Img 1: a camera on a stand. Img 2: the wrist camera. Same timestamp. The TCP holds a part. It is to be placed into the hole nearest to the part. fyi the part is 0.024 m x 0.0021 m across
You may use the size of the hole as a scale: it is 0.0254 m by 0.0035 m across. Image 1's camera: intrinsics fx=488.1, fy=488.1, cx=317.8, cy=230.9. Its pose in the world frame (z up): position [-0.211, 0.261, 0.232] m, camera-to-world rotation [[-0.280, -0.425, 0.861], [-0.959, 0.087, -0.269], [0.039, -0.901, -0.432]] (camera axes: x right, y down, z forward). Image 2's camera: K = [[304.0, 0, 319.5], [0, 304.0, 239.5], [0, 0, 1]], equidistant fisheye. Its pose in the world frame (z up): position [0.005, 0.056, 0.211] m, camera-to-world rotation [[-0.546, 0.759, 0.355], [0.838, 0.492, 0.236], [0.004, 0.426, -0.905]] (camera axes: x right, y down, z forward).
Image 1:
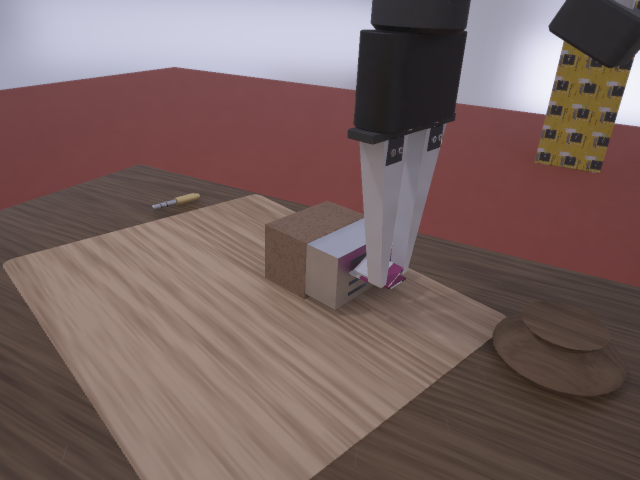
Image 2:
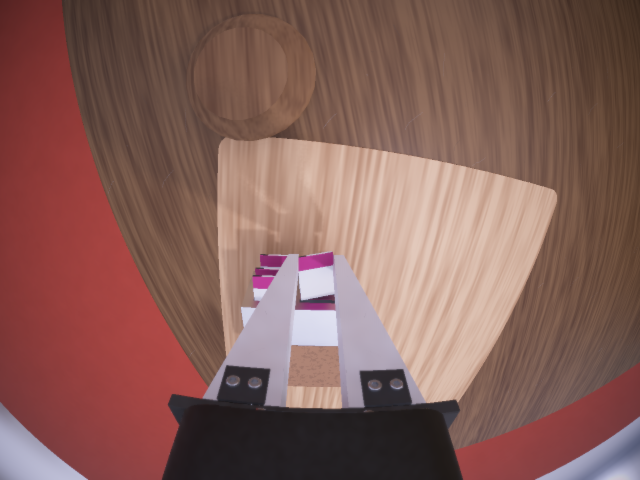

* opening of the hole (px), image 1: (360, 257)
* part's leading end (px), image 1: (361, 261)
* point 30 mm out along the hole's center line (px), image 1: (390, 271)
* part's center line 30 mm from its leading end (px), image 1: (393, 276)
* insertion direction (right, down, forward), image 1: [-0.74, -0.32, 0.60]
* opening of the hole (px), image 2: (317, 301)
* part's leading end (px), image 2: (317, 296)
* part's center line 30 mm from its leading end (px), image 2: (315, 257)
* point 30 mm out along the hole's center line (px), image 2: (319, 263)
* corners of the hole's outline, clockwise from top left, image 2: (299, 299), (336, 300), (336, 303), (299, 302)
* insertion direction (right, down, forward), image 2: [-0.03, 0.90, 0.43]
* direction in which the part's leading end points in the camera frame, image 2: [0.06, 0.93, 0.36]
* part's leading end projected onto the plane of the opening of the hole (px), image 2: (317, 298)
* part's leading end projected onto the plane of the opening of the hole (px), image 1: (360, 260)
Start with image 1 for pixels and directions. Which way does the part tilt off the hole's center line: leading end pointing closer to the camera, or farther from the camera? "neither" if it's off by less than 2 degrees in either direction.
closer
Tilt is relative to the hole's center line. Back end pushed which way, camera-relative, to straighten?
Toward the camera.
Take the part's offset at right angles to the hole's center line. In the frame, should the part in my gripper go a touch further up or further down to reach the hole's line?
up
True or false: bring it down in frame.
False
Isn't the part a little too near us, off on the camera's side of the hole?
No
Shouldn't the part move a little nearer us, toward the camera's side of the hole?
Yes
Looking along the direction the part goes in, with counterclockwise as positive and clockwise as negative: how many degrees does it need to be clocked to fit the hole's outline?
-16°
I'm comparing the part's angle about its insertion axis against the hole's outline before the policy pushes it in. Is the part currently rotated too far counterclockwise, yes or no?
Yes.
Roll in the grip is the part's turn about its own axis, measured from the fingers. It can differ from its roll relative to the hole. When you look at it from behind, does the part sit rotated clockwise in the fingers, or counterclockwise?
counterclockwise
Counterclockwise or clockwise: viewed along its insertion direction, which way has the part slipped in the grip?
It has slipped counterclockwise in the grip.
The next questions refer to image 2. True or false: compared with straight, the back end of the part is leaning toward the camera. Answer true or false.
false
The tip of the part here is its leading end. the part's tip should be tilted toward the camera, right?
no
